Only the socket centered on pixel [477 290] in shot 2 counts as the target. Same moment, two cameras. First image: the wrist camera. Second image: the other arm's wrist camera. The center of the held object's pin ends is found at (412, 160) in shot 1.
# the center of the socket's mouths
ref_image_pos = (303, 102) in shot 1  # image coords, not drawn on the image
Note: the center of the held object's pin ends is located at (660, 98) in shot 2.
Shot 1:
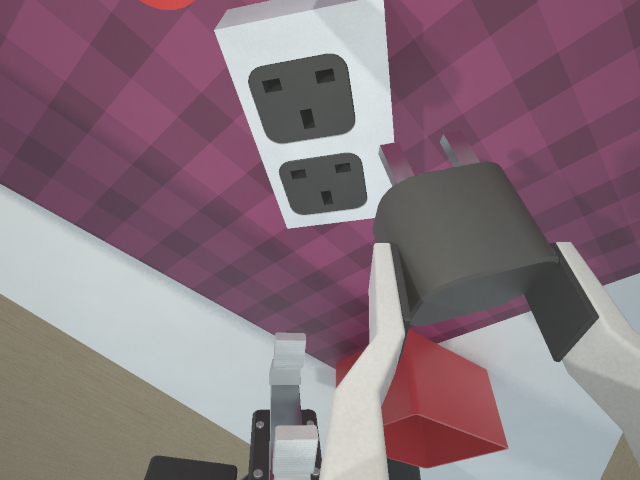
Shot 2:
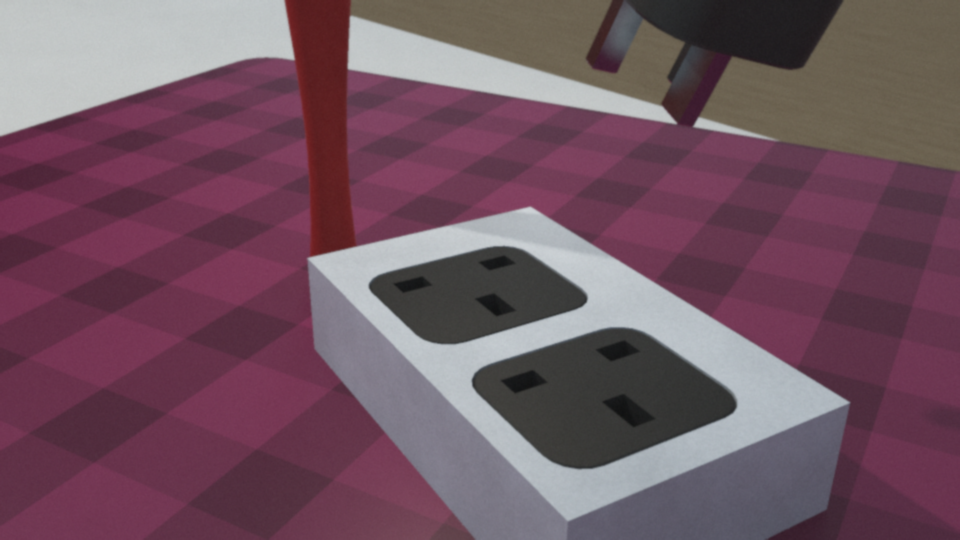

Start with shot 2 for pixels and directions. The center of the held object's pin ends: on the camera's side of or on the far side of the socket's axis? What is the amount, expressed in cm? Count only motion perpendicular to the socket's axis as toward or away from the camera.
far side, 1.70 cm
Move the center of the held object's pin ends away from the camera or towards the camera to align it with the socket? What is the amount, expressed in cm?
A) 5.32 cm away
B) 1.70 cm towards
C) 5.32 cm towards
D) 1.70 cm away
B
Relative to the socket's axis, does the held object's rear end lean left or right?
right
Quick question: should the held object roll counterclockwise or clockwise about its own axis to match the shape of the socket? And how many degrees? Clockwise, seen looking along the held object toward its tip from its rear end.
counterclockwise, 10.6°
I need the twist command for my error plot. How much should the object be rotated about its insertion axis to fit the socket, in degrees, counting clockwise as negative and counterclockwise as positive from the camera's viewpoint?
10.6°
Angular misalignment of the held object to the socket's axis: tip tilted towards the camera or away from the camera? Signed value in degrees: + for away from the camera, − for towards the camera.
5.7
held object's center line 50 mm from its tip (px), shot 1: (475, 288)
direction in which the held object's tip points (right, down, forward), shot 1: [-0.26, -0.84, 0.48]
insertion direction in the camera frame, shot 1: [0.02, -0.72, 0.69]
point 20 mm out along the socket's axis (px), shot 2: (478, 206)
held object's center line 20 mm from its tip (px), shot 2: (704, 13)
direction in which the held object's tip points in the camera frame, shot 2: [-0.35, 0.77, 0.53]
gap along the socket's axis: 3.97 cm
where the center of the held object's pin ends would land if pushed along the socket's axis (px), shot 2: (644, 265)
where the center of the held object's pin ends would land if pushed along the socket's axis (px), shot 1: (400, 106)
